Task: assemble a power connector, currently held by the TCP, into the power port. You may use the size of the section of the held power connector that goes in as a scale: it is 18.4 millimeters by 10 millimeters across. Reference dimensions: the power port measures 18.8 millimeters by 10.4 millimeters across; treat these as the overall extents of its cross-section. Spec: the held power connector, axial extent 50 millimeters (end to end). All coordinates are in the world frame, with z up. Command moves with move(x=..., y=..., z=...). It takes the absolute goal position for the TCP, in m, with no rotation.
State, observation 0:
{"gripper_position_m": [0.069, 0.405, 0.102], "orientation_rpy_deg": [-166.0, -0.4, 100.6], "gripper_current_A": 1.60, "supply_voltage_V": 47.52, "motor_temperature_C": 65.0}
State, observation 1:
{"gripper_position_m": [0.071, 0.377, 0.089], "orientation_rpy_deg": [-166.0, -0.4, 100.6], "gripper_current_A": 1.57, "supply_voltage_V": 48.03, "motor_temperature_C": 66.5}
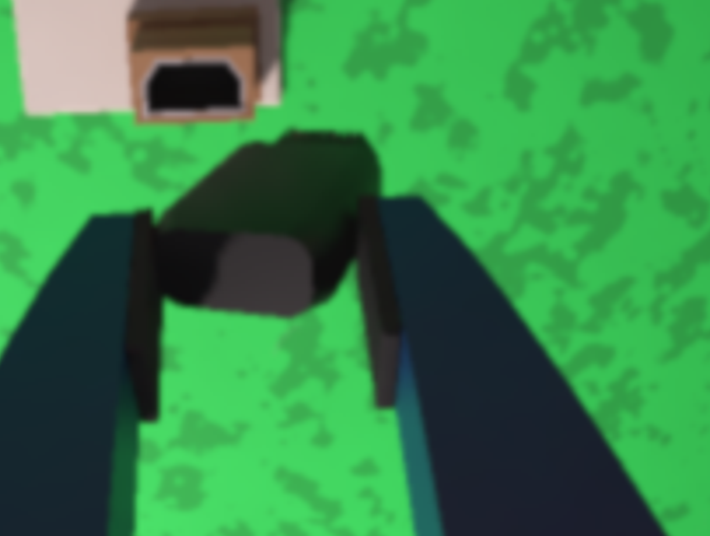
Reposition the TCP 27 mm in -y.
move(x=0.071, y=0.350, z=0.089)

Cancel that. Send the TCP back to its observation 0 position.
move(x=0.069, y=0.405, z=0.102)
